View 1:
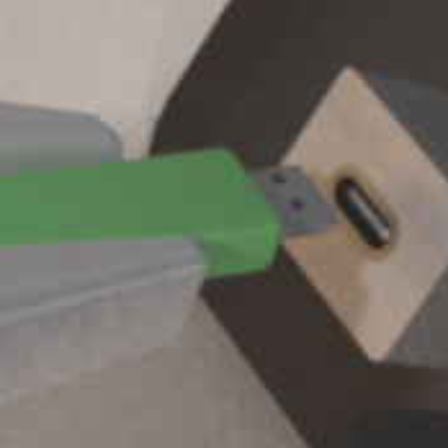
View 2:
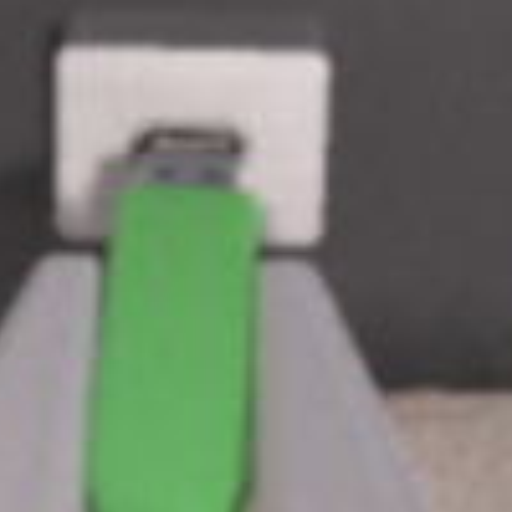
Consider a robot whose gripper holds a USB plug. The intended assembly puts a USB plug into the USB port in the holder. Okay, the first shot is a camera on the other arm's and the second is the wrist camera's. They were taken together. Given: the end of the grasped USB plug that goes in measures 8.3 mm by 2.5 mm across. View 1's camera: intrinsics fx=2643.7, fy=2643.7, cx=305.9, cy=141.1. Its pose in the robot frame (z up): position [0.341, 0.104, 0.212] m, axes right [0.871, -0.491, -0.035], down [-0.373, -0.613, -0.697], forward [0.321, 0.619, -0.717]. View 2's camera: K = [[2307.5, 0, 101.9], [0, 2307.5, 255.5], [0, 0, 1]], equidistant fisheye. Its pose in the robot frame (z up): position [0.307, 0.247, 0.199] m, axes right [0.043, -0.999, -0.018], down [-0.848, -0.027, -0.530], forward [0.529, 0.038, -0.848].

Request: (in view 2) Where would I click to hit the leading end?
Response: (190, 162)
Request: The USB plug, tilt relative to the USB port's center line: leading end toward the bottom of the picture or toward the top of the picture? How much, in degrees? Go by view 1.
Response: up, 15°
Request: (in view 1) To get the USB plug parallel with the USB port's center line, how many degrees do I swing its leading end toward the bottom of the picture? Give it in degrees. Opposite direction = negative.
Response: 15
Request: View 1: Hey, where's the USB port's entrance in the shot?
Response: (362, 212)
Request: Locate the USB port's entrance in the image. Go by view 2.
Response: (190, 146)
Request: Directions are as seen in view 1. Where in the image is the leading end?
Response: (315, 197)
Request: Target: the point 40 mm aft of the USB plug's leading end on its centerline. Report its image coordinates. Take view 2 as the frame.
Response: (164, 499)
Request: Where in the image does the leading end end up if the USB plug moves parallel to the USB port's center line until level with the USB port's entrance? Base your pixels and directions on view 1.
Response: (366, 206)
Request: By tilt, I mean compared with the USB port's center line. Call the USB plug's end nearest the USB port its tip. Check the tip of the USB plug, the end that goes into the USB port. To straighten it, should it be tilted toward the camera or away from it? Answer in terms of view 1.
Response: Away from it
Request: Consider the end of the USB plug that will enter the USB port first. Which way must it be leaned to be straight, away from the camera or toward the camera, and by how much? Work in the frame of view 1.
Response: Away from the camera, 12°
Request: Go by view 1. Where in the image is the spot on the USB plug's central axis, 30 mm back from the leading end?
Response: (11, 240)
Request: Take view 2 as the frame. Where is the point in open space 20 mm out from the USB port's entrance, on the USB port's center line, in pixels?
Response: (188, 222)
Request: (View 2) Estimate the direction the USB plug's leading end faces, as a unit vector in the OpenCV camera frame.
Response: [0.07, -0.63, 0.78]
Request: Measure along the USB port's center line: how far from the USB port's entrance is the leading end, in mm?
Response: 7 mm
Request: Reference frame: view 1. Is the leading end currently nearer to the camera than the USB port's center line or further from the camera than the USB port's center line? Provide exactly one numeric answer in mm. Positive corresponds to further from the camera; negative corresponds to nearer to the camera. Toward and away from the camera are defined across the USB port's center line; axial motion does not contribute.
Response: 0
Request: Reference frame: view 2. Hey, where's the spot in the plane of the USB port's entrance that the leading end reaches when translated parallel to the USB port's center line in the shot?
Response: (190, 139)
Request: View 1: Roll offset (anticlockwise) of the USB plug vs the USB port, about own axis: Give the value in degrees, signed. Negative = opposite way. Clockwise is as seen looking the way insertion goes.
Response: 0
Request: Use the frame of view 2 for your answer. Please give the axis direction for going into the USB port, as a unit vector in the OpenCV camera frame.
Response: [0.05, -0.34, 0.94]
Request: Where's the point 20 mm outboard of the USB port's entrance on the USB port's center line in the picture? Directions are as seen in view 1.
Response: (201, 184)
